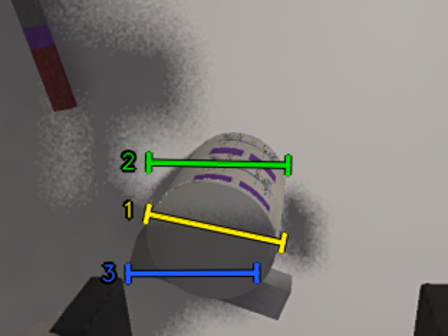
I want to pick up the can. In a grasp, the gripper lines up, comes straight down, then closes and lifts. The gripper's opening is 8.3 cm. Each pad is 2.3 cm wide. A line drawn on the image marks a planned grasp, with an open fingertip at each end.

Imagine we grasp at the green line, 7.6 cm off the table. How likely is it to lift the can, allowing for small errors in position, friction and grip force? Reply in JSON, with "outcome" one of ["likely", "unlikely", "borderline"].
{"outcome": "unlikely"}
